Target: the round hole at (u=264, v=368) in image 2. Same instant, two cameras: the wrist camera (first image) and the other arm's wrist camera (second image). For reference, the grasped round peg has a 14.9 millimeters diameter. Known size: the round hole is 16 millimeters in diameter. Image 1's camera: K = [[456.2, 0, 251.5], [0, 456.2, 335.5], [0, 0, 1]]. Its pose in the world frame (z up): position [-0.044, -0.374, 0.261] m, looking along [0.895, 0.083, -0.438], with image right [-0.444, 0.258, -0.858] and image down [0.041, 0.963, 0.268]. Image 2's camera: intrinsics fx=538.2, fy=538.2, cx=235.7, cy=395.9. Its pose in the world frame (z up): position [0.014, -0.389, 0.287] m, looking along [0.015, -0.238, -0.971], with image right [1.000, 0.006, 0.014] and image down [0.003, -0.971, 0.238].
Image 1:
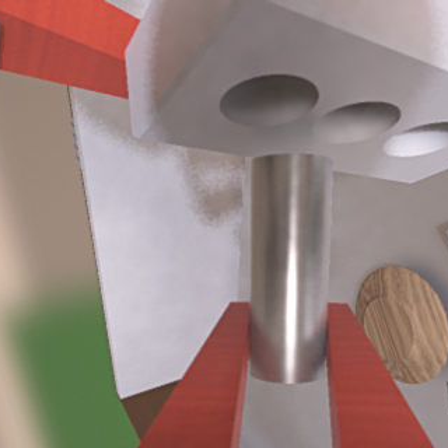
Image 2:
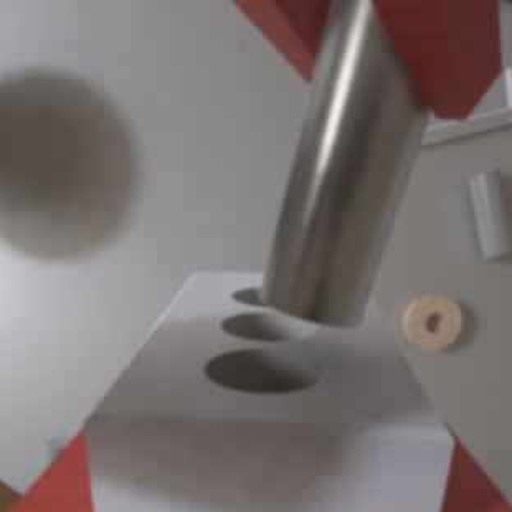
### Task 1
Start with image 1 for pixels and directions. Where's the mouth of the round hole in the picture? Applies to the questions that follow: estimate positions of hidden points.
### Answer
(269, 103)
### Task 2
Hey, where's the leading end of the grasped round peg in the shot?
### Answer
(291, 161)
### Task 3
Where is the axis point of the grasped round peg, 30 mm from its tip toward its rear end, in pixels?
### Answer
(287, 325)
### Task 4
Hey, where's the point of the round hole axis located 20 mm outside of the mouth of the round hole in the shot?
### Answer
(279, 227)
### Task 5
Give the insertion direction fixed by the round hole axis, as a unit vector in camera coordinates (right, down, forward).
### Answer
[-0.09, -1.00, 0.00]
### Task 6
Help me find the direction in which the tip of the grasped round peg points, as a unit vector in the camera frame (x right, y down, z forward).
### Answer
[0.00, -0.98, -0.19]
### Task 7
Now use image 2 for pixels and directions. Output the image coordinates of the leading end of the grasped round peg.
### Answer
(310, 308)
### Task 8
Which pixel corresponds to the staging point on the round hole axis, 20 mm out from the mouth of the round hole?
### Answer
(269, 210)
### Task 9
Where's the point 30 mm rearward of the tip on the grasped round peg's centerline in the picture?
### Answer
(379, 67)
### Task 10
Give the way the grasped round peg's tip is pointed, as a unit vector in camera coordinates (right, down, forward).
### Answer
[-0.22, 0.89, 0.41]
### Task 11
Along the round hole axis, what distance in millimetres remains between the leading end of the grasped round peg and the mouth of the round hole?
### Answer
6.1 mm
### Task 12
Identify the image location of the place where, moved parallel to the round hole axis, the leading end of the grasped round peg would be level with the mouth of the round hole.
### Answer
(307, 349)
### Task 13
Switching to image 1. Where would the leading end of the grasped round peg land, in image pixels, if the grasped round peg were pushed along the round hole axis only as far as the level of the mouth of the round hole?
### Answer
(288, 128)
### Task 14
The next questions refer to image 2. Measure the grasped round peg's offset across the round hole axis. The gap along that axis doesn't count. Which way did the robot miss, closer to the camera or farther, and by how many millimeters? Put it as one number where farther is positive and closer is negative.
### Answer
+8.4 mm
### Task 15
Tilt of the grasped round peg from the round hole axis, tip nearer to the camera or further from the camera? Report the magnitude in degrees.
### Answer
Nearer, 2 degrees
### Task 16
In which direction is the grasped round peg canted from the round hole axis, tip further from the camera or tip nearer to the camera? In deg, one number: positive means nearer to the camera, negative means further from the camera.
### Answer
2
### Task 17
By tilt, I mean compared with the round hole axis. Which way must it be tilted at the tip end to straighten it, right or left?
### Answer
right
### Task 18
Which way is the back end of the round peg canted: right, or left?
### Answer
It's canted right.
